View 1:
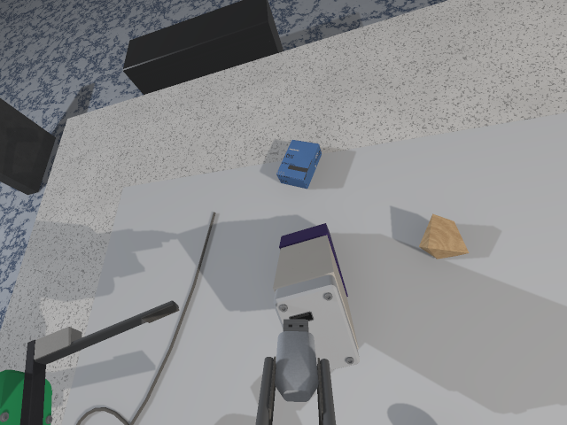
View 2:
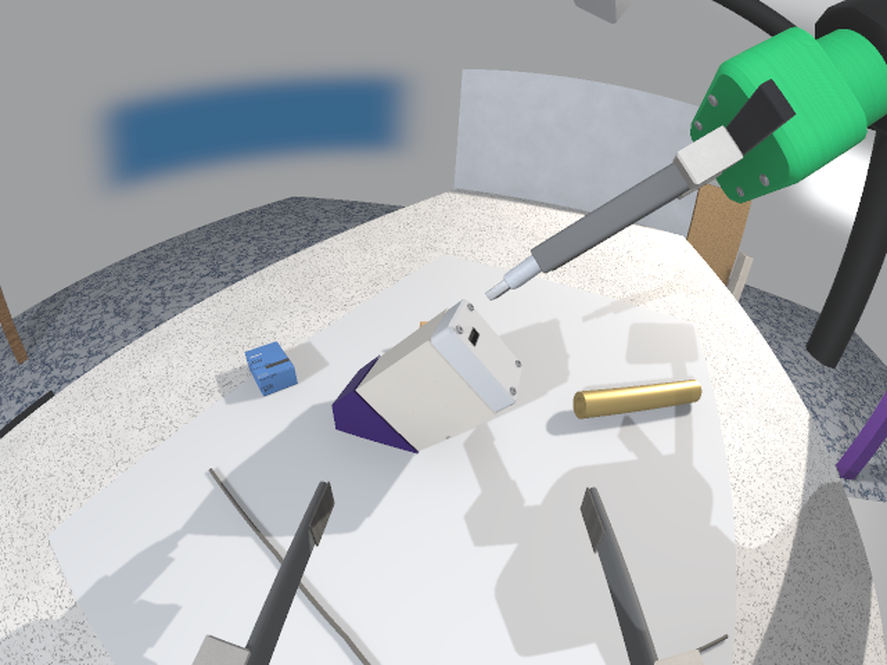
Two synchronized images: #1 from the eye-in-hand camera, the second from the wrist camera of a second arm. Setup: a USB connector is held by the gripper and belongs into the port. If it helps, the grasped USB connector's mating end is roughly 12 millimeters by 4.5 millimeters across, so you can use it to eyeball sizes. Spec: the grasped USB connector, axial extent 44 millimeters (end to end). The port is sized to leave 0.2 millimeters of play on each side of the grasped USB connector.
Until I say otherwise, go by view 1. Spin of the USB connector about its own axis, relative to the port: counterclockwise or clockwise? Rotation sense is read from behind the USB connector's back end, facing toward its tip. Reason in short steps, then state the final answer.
Across its tip, its midline runs from x=283, y=322 to x=307, y=323
Matched to the port, that would run from x=284, y=326 to x=307, y=319
So it's rolled about 19° clockwise
So: Clockwise

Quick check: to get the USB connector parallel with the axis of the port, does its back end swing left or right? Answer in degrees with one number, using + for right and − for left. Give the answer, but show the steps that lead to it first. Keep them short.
Tip at x=295, y=322
30 mm back along its center line: x=296, y=367
If it were straight, that would be at x=293, y=368
The difference has a component of 3.1 px right
At about 2.49 px/mm, that's 3.1 / 2.49 = 1.2 mm
Its back end leans asin(1.2 / 30) = 2° that way, so its tip points left
So: -2

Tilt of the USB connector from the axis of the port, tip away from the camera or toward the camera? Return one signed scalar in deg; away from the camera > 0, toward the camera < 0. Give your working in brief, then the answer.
If it were straight, the USB connector would be seen about 36° from end-on
It's seen about 34° from end-on
Its back end leans 36 - 34 = 2° toward the camera, so its tip points away from the camera
So: 2

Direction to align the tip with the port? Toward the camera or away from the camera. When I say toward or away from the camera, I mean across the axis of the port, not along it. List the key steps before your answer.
View 1: tip at x=295, y=322, port at x=301, y=318
View 2: tip at x=491, y=295, port at x=474, y=336
Let g be the gap along the axis, d the offset away from view 1's camera, and s the offset to the right in view 1
s ≈ -2.9 mm
In view 1 it looks 2.2 mm out along the axis: 0.57 g + 0.82 d + 0.01 s = 2.2
In view 2 it looks 17.8 mm out along the axis: 0.89 g - 0.01 d + 0.46 s = 17.8
Solving: g = 21.4 mm, d = -12.1 mm
So: Away
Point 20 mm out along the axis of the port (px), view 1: x=300, y=342
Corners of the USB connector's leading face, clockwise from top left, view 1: x=283, y=318, x=307, y=319, x=307, y=327, x=283, y=326
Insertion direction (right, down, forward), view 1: [0.07, -0.28, 0.96]
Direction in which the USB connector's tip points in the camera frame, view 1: [0.03, -0.26, 0.96]
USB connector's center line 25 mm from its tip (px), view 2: x=533, y=266
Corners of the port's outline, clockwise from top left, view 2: x=473, y=327, x=479, y=334, x=474, y=346, x=468, y=339
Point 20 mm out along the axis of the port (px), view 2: x=504, y=317
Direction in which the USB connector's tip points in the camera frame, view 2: [-0.72, 0.51, 0.48]
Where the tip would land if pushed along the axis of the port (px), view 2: x=459, y=317
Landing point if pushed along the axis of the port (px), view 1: x=296, y=299

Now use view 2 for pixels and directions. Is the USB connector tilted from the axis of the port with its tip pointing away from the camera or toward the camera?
Toward

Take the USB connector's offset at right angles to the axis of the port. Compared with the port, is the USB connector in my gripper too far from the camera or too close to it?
It's too close to the camera.
